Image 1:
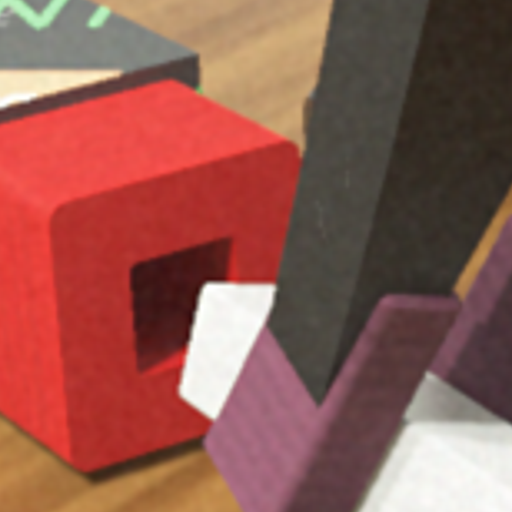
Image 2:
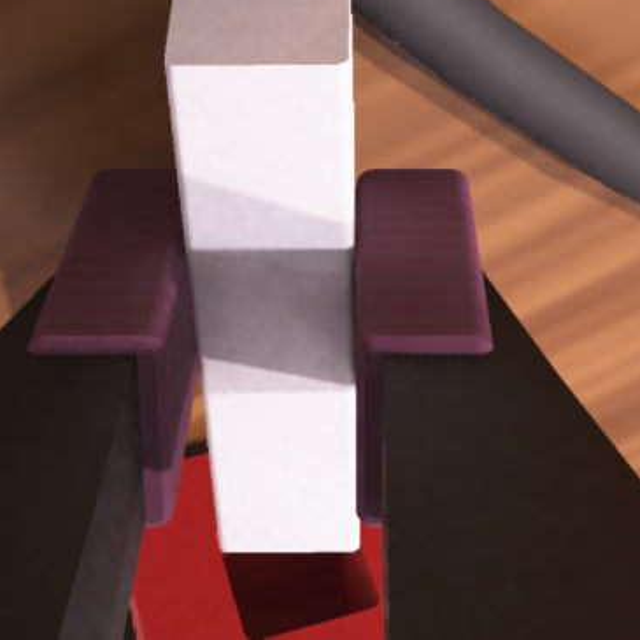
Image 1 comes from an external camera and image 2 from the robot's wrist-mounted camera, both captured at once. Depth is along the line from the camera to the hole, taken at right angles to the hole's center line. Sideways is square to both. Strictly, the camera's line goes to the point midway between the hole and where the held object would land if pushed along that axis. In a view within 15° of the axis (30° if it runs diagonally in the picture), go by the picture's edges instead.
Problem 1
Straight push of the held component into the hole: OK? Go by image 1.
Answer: No. Turn the held component 17° anticlockwise, as seen from its tail end. Then push it straight in.

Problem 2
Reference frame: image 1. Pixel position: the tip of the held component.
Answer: (241, 342)

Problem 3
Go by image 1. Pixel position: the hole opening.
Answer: (186, 306)

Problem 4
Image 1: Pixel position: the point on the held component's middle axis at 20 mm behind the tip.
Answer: (377, 436)

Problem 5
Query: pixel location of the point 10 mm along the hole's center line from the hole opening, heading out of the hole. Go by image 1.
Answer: (248, 344)

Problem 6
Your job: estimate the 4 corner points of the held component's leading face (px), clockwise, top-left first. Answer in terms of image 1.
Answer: (204, 284), (304, 287), (277, 399), (179, 397)

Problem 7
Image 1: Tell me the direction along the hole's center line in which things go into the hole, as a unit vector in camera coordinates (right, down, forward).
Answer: [-0.49, -0.35, 0.80]

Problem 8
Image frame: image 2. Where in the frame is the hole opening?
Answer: (296, 566)

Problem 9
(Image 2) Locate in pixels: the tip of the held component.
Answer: (291, 494)

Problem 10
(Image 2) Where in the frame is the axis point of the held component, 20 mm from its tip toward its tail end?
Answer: (278, 299)

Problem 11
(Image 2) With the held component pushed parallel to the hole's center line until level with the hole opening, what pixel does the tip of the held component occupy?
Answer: (295, 564)

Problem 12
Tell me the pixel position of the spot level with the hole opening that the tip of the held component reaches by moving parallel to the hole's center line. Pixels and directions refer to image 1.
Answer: (186, 308)
